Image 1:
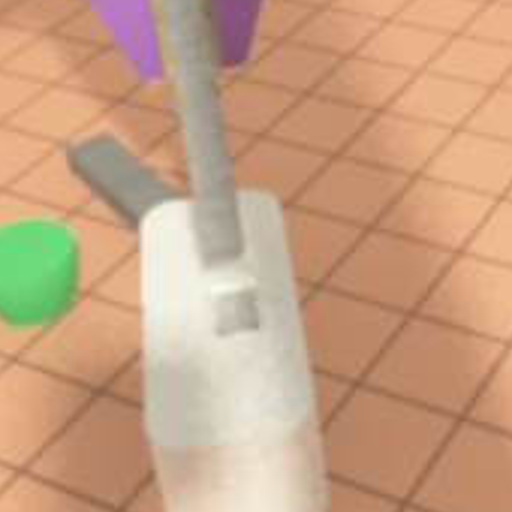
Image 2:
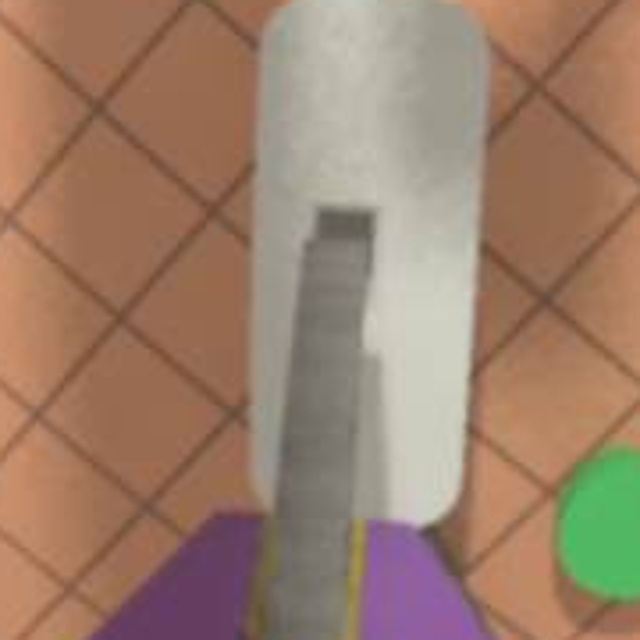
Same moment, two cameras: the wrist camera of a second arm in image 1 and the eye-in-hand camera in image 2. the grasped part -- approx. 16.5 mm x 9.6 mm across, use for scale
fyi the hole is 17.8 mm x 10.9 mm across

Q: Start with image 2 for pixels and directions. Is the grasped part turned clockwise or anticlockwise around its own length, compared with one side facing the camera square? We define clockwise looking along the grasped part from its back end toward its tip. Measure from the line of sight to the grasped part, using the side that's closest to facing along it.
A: anticlockwise

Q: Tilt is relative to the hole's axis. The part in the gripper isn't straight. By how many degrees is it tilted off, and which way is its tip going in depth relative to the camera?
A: 31°, tip toward the camera

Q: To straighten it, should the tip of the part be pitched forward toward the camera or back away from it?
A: The tip should be pitched back away from the camera.

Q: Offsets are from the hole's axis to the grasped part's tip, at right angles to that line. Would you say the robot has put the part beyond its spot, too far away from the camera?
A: No

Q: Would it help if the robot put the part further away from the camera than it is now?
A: Yes
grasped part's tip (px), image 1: x=225, y=255
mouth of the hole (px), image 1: x=235, y=307
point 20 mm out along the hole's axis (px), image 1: x=224, y=246
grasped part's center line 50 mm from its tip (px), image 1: x=192, y=55
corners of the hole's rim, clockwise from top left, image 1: x=212, y=289, x=253, y=282, x=259, y=325, x=216, y=333
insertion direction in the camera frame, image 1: [0.04, 0.83, 0.56]
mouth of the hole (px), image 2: x=342, y=261
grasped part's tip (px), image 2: x=335, y=272
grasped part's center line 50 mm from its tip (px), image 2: x=311, y=549
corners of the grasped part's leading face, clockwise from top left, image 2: x=308, y=237, x=362, y=240, x=361, y=305, x=309, y=302
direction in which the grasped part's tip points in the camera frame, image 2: [-0.01, -0.62, 0.78]
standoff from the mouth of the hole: 19.9 mm
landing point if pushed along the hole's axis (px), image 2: x=343, y=241
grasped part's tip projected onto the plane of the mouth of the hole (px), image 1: x=236, y=316

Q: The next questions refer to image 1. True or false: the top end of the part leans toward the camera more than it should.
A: False
